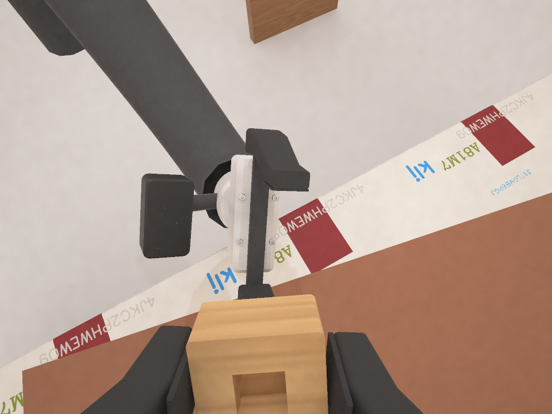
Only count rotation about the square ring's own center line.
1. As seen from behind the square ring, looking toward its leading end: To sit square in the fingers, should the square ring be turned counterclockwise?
No

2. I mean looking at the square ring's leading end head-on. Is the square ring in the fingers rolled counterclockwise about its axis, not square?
No

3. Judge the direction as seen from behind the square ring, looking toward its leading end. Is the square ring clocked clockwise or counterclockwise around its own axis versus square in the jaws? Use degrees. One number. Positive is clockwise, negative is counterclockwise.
-7
